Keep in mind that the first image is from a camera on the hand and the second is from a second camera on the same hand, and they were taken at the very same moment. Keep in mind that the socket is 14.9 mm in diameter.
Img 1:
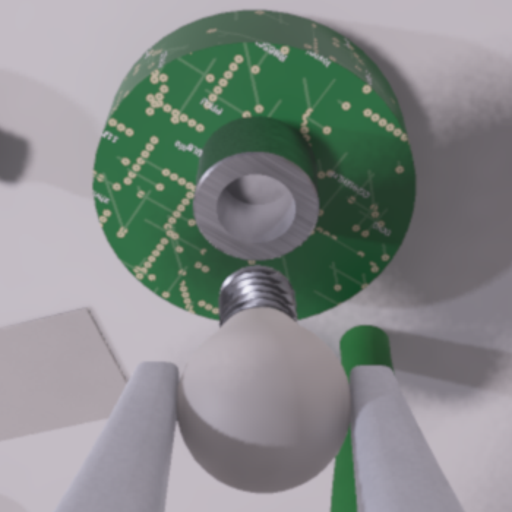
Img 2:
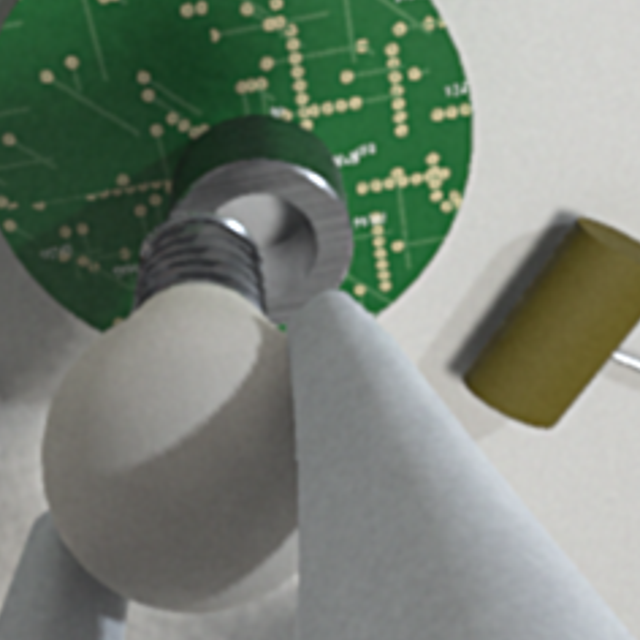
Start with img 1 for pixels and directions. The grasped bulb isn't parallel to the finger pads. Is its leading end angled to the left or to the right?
left
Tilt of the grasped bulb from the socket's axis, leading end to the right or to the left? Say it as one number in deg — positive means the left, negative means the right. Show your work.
Leading end at [256, 296]
30 mm back along its center line: [263, 403]
If it were straight, that would be at [252, 413]
The difference has a component of 10.6 px to the right
At about 6.5 px/mm, that's 10.6 / 6.5 = 1.6 mm
Its back end leans asin(1.6 / 30) = 3° that way, so its leading end points to the left
Final answer: 3
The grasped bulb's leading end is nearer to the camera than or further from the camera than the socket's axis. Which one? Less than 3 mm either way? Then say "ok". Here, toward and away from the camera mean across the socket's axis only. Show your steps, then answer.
Img 1: leading end at [256, 296], socket at [255, 209]
Img 2: leading end at [201, 263], socket at [258, 248]
Let g be the gap along the axis, d the offset away from img 1's camera, and s the offset to the right in img 1
s ≈ 0.7 mm
In img 1 it looks 15.5 mm out along the axis: 0.52 g + 0.85 d = 15.5
In img 2 it looks 1.3 mm out along the axis: 0.47 g - 0.68 d + 0.56 s = 1.3
Solving: g = 15.0 mm, d = 9.0 mm
Final answer: further
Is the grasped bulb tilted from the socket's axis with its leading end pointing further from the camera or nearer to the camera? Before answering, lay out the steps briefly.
If it were straight, the grasped bulb would be seen about 37° from end-on
It's seen about 33° from end-on
Its back end leans 37 - 33 = 4° nearer to the camera, so its leading end points further from the camera
Final answer: further
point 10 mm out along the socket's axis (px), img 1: [254, 239]
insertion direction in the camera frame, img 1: [0.02, -0.63, 0.78]
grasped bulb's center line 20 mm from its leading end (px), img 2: [197, 380]
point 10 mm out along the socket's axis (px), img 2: [260, 289]
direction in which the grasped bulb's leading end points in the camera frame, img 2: [-0.01, -0.60, 0.80]
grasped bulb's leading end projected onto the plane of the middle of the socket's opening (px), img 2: [204, 203]
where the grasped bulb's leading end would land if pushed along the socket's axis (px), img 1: [258, 250]
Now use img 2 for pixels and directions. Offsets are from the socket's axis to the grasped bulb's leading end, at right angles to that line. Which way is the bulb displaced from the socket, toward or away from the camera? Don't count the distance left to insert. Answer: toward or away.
toward
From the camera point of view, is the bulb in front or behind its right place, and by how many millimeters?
In front, 6.2 mm
